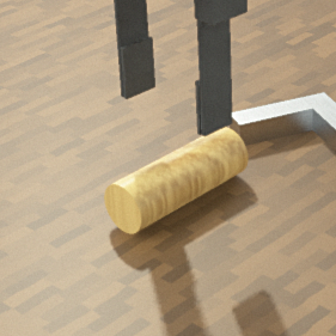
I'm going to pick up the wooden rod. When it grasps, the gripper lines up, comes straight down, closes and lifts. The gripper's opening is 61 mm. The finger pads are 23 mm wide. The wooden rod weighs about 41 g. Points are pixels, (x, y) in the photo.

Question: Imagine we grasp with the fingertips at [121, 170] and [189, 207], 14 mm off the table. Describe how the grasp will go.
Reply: It's held firmly, and lifts cleanly.
